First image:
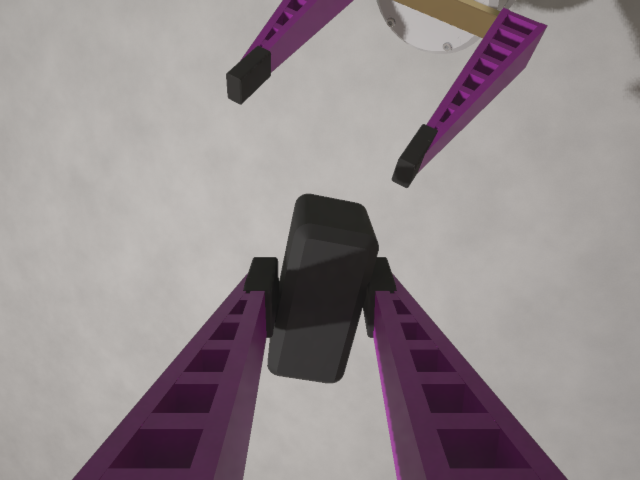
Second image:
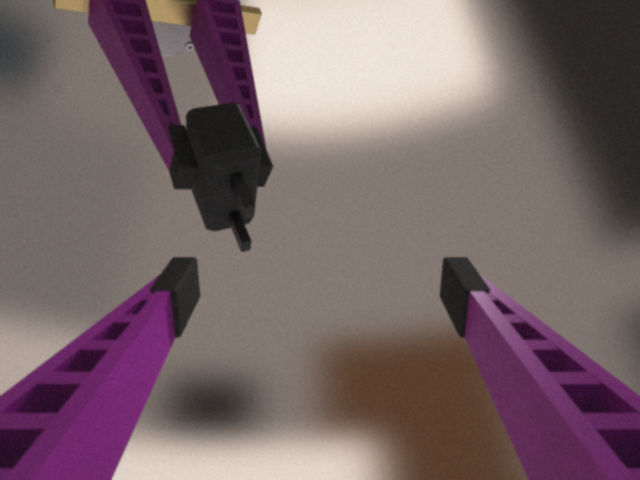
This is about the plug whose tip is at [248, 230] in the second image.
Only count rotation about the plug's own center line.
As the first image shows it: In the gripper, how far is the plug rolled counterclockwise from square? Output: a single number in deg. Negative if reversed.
-12
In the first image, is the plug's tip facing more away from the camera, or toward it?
Away
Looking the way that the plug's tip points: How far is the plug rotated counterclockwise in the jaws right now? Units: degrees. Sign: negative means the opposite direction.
-12
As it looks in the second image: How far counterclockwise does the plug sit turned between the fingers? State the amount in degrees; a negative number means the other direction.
12
